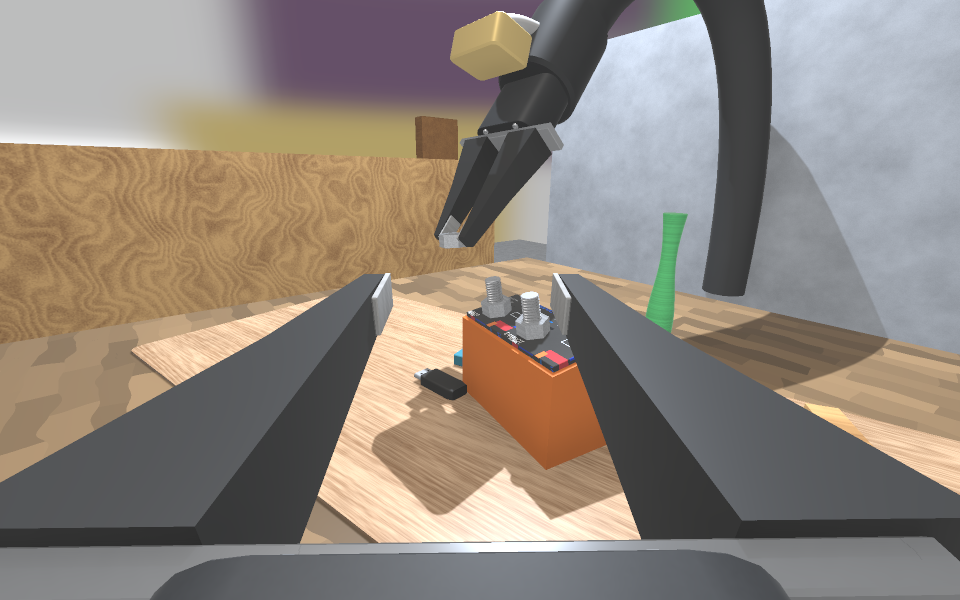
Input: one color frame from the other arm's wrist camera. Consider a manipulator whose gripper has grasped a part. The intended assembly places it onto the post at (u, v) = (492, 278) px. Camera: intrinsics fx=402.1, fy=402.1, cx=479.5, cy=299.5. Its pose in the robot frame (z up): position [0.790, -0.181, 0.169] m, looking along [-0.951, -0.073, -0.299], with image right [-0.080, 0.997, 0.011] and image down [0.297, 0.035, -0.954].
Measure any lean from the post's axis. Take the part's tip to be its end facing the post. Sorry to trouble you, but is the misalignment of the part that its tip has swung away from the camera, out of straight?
No
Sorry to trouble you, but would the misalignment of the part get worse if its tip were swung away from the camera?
No
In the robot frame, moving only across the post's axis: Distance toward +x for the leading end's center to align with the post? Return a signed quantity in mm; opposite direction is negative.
32
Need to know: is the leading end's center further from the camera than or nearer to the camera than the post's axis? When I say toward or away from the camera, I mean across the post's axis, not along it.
Further
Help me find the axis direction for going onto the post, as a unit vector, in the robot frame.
[-0.10, 0.15, -0.98]
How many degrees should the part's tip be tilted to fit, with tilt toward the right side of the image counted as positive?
7°
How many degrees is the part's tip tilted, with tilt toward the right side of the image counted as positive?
-7°
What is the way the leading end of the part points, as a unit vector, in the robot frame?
[0.04, 0.05, -1.00]
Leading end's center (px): (453, 246)
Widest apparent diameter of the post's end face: 16 px
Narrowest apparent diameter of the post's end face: 5 px
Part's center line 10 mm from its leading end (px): (452, 233)
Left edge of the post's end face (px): (484, 280)
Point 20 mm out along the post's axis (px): (488, 252)
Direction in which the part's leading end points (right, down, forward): [0.03, 0.97, 0.25]
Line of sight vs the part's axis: 83°
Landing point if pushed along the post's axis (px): (457, 269)
